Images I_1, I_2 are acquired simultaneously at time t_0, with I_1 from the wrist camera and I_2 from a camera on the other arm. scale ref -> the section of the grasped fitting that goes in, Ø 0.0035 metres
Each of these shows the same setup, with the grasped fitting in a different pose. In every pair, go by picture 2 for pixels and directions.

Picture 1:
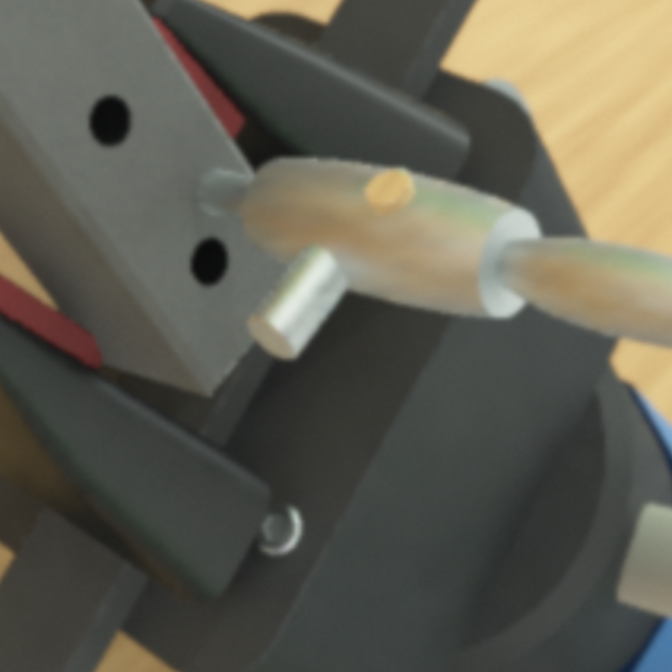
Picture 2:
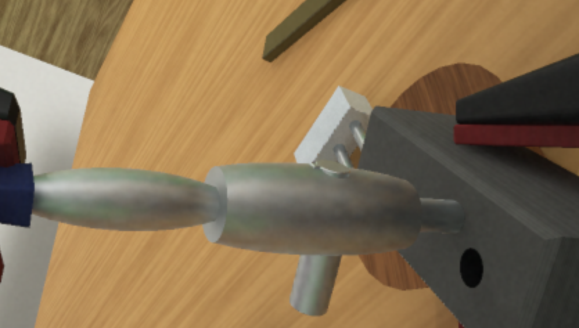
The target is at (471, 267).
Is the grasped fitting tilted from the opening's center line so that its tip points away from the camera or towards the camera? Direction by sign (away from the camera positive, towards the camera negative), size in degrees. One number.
8
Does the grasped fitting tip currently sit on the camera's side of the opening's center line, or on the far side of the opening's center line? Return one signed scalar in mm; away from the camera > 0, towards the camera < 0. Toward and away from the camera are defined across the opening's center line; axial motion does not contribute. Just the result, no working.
2.6
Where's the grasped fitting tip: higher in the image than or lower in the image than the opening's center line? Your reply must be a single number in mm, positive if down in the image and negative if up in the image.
-5.1
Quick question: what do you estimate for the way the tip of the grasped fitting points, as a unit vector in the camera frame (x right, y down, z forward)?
[0.95, 0.09, 0.29]

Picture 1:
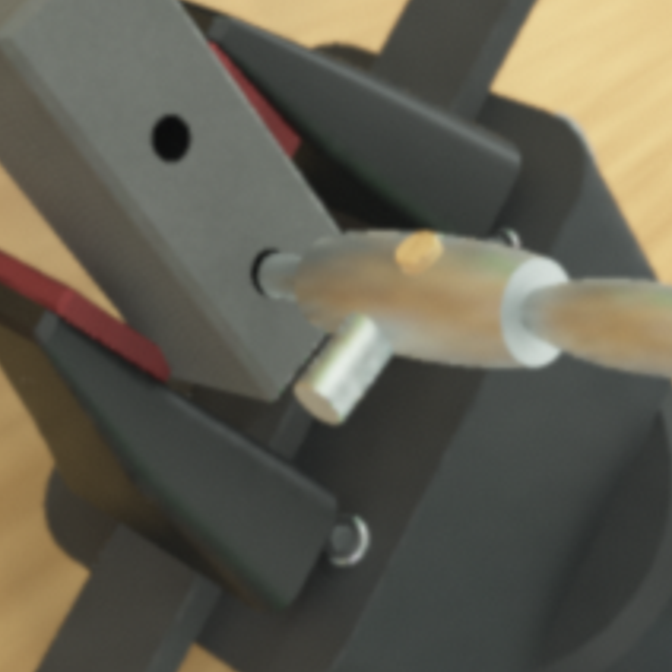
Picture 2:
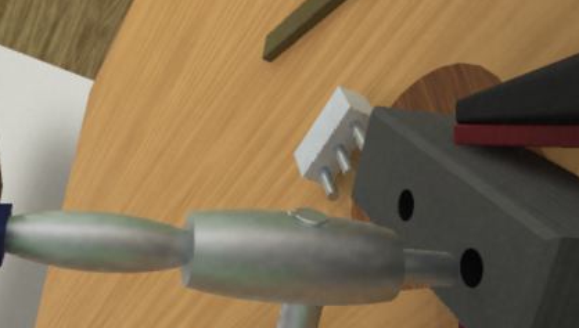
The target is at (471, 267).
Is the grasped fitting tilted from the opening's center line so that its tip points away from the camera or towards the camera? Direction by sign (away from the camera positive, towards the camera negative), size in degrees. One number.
0
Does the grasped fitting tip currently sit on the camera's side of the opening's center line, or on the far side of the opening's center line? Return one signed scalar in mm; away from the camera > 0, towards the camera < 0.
0.9
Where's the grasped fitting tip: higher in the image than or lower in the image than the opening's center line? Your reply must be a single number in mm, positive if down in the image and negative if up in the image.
0.4
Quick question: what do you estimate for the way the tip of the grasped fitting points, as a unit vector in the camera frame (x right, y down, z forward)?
[0.98, 0.11, 0.15]

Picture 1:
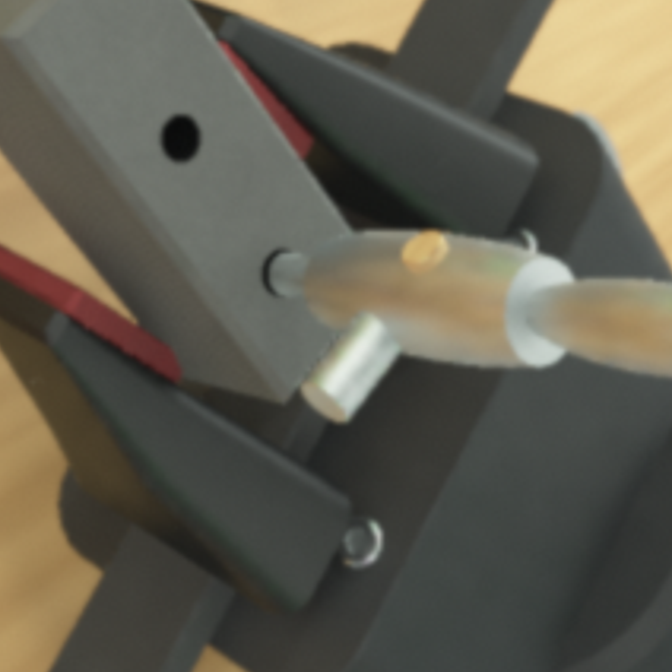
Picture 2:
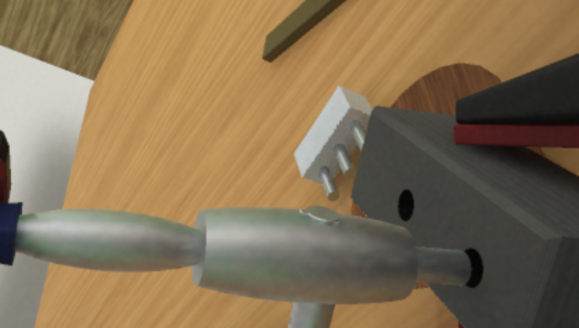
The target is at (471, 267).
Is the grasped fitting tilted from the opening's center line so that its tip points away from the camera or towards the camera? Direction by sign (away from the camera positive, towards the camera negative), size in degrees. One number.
0
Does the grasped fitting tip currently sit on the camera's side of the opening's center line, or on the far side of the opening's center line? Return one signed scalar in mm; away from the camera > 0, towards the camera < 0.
0.2
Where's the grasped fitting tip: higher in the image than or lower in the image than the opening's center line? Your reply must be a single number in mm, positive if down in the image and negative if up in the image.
0.1
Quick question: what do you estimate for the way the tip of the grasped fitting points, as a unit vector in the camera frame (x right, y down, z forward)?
[0.98, 0.11, 0.15]

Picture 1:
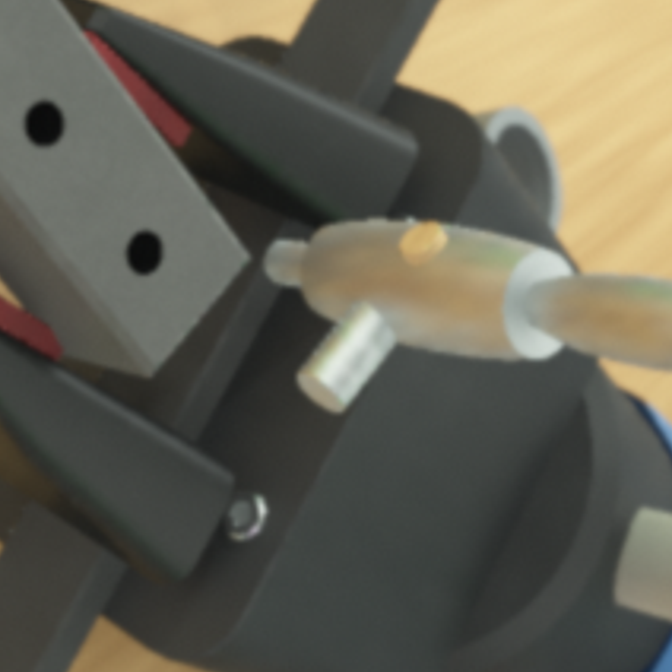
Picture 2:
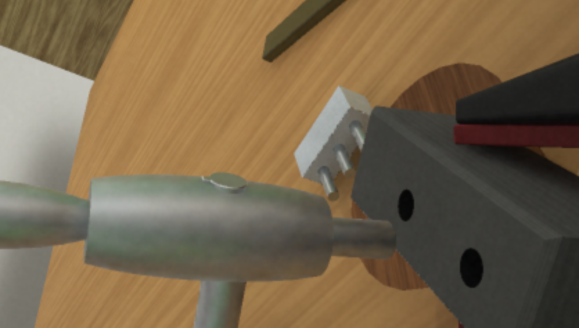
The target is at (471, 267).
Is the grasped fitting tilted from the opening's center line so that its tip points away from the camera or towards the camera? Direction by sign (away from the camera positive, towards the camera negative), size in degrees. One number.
1
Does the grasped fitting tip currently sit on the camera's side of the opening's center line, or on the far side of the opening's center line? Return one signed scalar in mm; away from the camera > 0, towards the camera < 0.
-5.1
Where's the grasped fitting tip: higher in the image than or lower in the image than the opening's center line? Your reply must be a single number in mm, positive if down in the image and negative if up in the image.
-2.0
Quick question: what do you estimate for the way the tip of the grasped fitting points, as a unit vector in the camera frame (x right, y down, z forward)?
[0.98, 0.09, 0.17]

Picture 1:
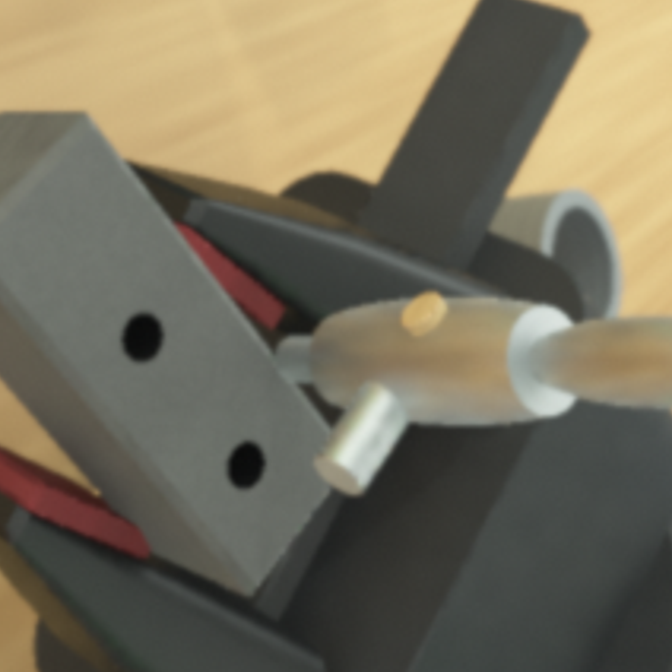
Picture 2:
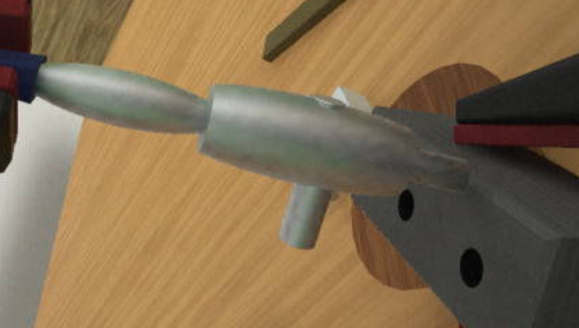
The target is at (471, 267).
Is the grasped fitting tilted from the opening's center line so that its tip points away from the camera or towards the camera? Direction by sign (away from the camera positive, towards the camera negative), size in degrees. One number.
-4
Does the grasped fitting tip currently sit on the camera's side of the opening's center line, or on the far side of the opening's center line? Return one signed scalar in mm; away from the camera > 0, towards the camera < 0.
0.3
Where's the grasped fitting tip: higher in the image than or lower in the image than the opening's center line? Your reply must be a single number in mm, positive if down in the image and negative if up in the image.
-9.2
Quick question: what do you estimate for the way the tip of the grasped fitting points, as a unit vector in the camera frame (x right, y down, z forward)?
[0.97, 0.22, 0.08]

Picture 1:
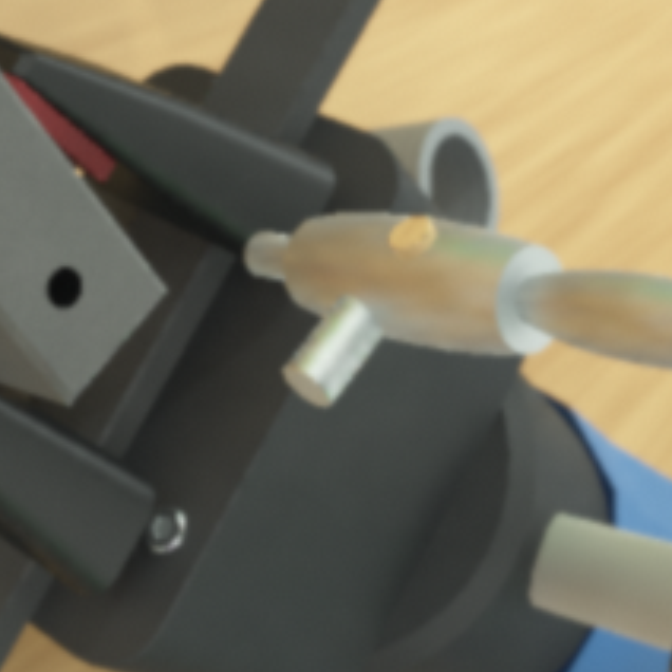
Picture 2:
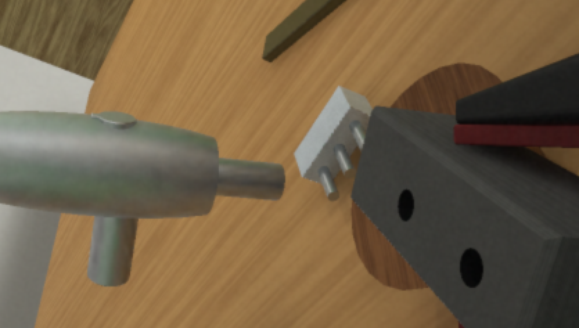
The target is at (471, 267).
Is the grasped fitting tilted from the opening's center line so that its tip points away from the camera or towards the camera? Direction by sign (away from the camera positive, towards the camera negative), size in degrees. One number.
2
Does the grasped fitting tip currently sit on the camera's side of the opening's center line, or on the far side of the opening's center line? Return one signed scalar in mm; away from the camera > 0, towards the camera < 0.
-2.8
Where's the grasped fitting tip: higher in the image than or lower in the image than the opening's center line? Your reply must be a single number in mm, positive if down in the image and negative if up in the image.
-6.6
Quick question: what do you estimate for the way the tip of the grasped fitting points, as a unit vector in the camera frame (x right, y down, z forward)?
[0.98, 0.11, 0.18]
